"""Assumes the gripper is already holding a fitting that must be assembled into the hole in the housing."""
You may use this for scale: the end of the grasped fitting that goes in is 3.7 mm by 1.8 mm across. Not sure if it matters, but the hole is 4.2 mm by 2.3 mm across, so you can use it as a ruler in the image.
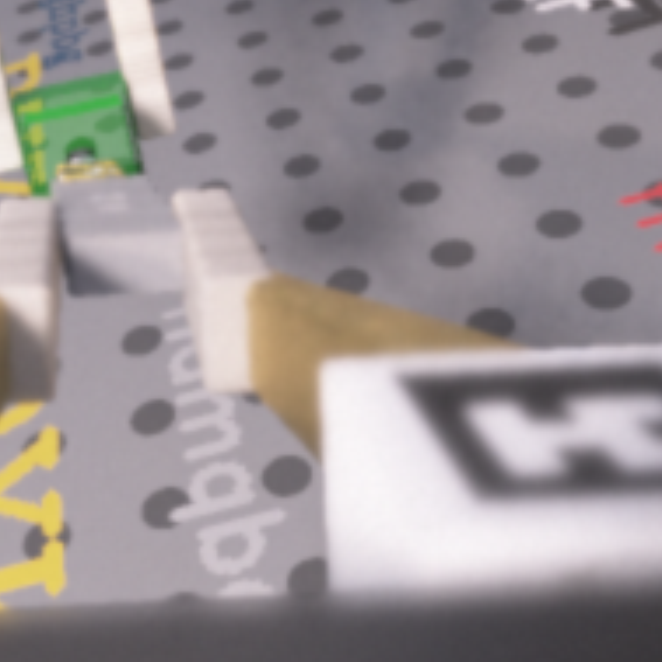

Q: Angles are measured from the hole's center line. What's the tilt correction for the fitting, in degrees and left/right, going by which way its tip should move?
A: 2.1° right
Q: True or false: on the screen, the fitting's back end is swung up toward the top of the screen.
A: True
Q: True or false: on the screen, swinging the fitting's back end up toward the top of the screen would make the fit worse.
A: True
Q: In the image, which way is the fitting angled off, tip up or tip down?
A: Tip down
